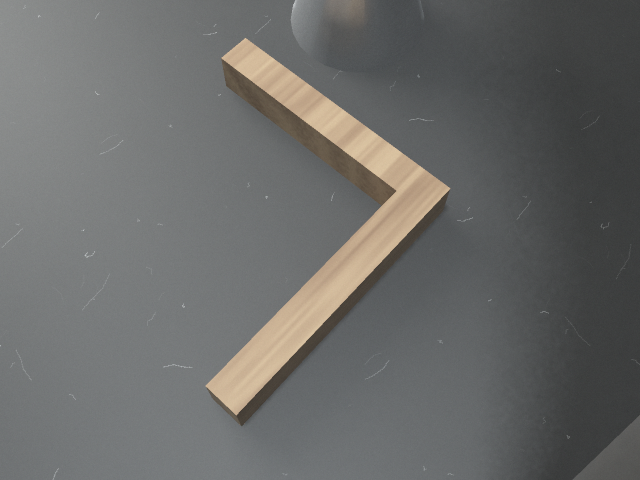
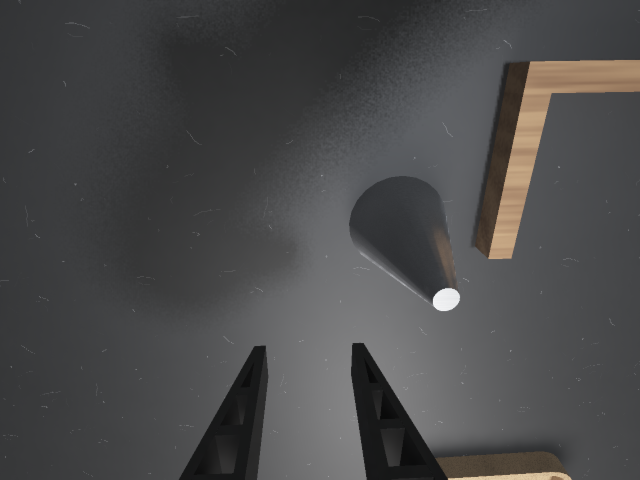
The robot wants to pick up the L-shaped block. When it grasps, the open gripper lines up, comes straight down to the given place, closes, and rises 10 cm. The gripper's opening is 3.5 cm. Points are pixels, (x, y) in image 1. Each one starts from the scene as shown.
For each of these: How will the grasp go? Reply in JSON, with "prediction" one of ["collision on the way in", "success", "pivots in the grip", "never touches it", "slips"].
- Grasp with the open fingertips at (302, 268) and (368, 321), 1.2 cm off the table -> {"prediction": "success"}
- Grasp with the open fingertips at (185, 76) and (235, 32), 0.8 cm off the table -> {"prediction": "never touches it"}
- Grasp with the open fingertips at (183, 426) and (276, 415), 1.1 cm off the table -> {"prediction": "slips"}
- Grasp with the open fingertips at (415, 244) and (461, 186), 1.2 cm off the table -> {"prediction": "collision on the way in"}
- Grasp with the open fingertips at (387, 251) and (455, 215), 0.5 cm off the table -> {"prediction": "collision on the way in"}
